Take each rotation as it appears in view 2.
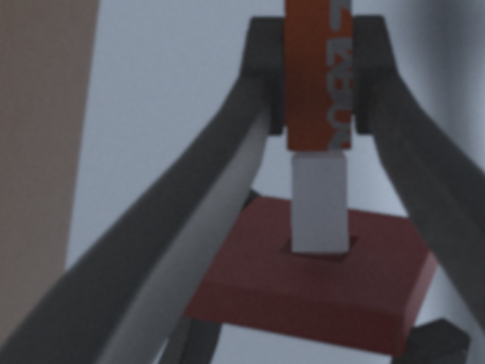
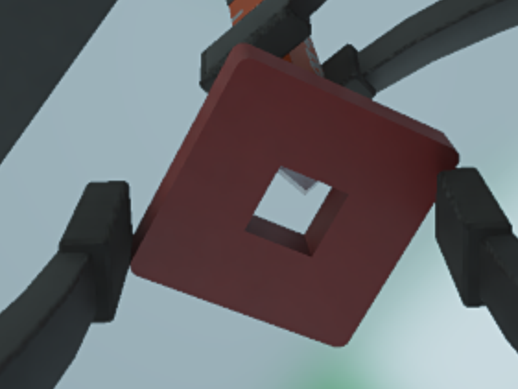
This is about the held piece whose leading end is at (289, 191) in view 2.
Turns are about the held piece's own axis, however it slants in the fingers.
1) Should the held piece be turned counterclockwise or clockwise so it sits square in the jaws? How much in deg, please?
Counterclockwise, 30.0 deg

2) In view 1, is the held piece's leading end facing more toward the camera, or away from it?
Toward

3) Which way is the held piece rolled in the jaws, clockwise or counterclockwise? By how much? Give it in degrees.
Clockwise, 30.0 deg
